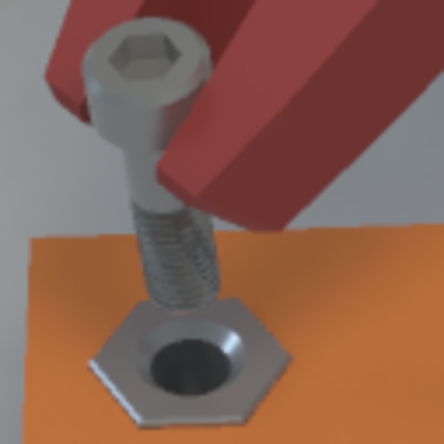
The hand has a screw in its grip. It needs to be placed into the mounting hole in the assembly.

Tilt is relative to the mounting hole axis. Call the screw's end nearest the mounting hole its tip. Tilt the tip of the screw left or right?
Left
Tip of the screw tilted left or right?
Right
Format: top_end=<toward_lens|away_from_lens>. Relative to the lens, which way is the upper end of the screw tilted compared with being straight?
top_end=toward_lens
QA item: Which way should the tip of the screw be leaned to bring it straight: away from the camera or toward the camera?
The tip should be leaned 6° toward the camera.
